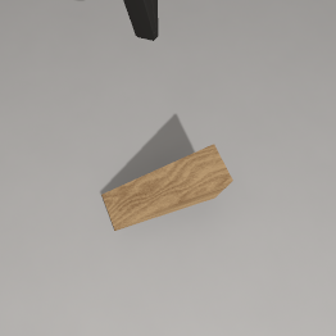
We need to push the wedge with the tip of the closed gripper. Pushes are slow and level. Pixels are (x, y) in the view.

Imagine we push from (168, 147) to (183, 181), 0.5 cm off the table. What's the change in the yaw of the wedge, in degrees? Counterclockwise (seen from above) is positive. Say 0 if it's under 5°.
-18

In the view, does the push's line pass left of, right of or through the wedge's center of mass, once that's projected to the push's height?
Right of it

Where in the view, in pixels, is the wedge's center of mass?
(176, 186)

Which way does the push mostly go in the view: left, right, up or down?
down
